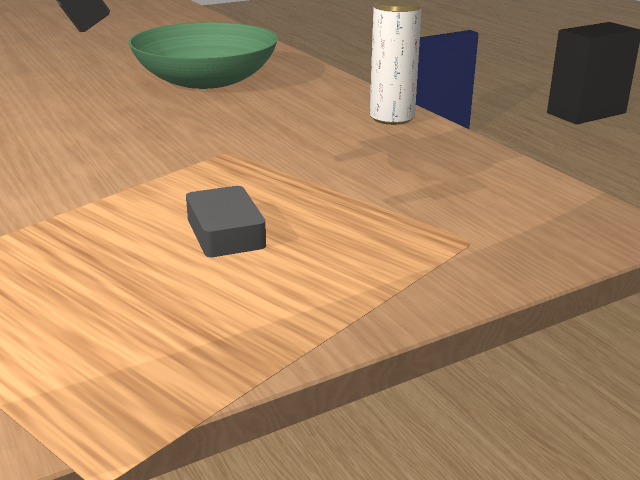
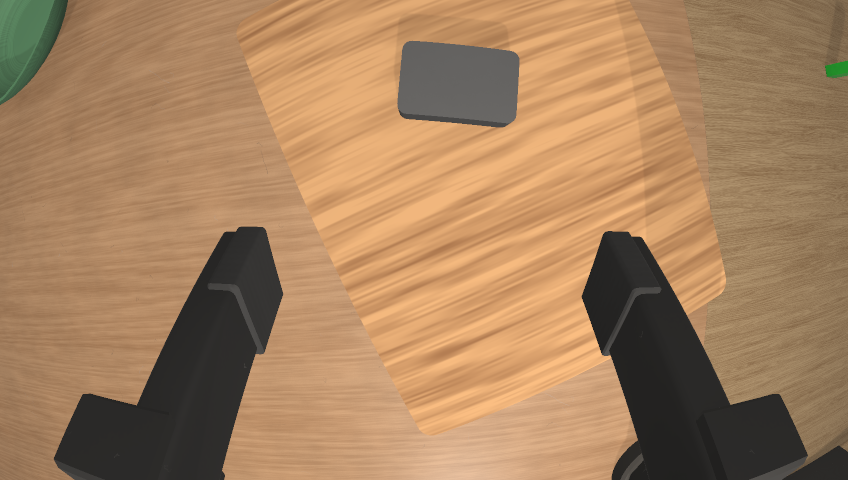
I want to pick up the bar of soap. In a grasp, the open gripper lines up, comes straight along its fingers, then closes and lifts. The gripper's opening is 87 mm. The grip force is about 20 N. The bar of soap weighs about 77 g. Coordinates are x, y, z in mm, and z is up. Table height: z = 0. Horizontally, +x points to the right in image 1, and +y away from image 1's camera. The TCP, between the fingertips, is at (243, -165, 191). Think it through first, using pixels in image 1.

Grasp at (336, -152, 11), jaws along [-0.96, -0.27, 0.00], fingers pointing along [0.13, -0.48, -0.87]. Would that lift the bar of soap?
Open fingertips: (173, 229) and (276, 217)
Their height above the table: 11 mm
Way in: clear.
The fingers overlap it by 21 mm from their tips.
Width at the pads: 53 mm
Once gripped, the pads press on it about 5° from head-on.
Weight: about 77 g
Center of mass: (225, 219)
The pads can hold that.
Answer: Yes.
